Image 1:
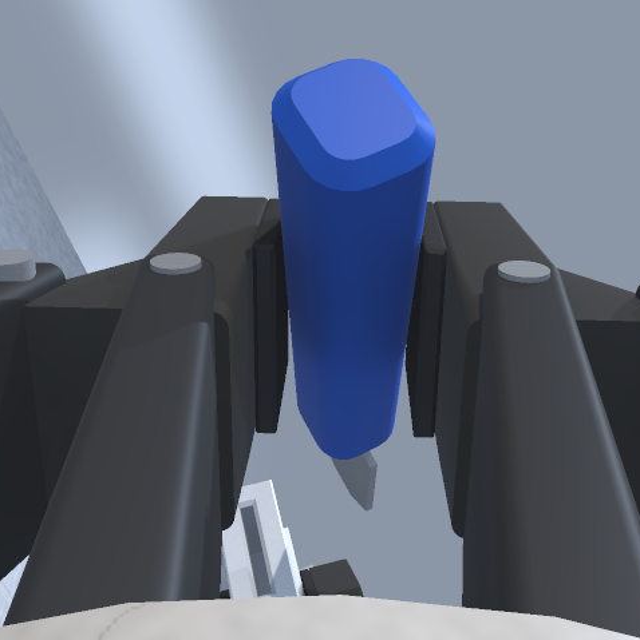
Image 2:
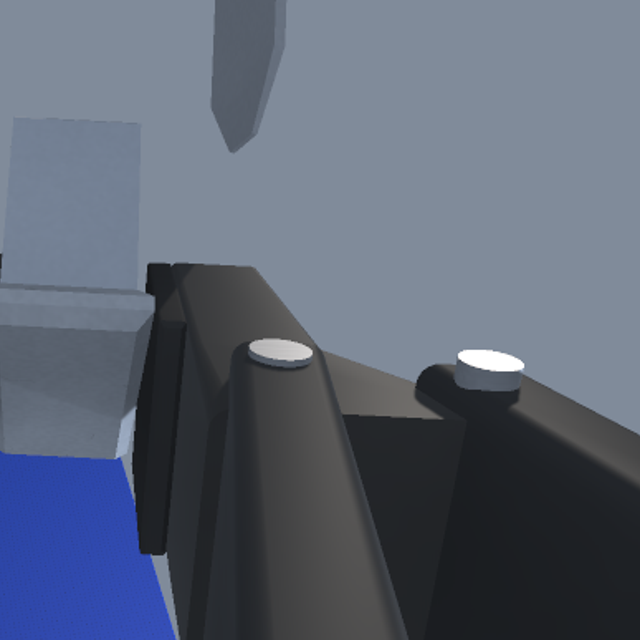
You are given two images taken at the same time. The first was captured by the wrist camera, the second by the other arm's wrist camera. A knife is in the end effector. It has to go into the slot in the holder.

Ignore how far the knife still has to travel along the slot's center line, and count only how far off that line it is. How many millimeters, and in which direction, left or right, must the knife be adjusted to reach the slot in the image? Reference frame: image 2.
20 mm, left

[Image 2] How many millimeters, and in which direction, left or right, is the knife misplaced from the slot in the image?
20 mm, right

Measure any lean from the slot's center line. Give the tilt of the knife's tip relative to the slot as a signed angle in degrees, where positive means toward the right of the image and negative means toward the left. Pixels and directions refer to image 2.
-2°

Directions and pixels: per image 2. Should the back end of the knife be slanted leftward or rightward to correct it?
It should be slanted leftward.

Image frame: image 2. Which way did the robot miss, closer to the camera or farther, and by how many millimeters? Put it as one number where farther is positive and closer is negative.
+4 mm

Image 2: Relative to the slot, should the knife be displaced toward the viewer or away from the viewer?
Toward the viewer

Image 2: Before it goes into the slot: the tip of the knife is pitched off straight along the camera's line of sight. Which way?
Away from the lens

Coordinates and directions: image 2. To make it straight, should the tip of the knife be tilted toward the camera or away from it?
The tip should be tilted 18° toward the camera.
